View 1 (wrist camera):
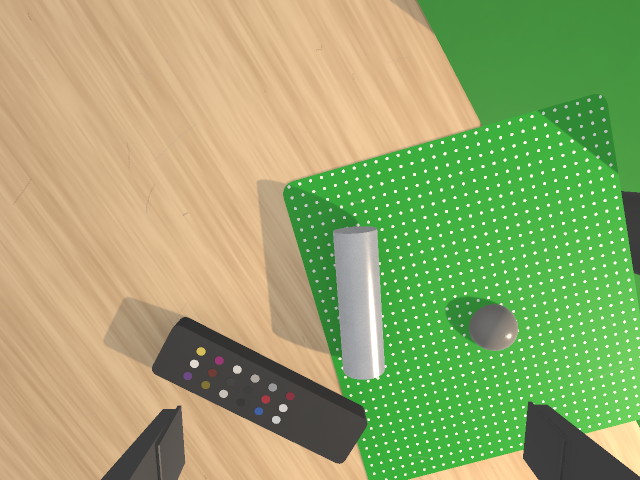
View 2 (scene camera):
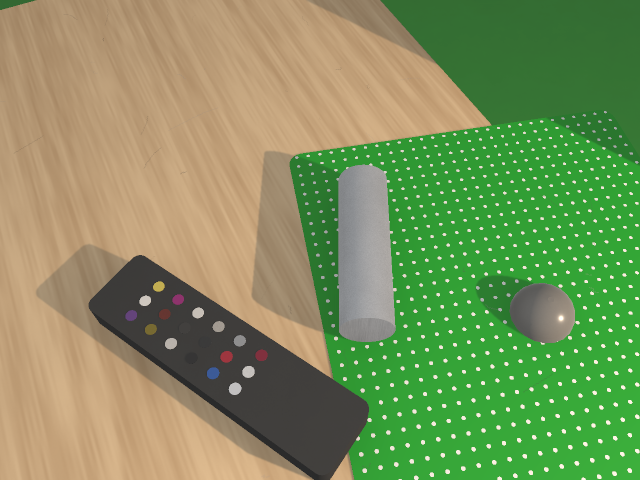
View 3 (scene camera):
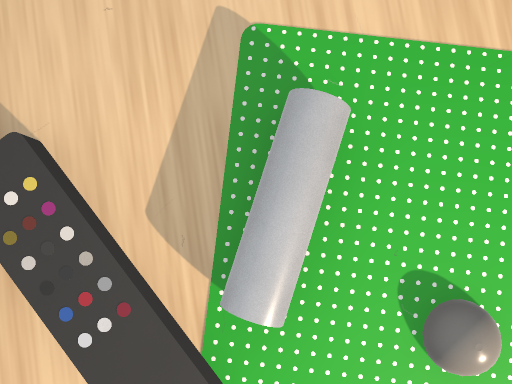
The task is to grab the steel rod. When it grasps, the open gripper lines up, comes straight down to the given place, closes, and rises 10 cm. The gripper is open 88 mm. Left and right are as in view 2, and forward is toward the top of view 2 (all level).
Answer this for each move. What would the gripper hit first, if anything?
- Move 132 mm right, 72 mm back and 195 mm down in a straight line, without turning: Nothing
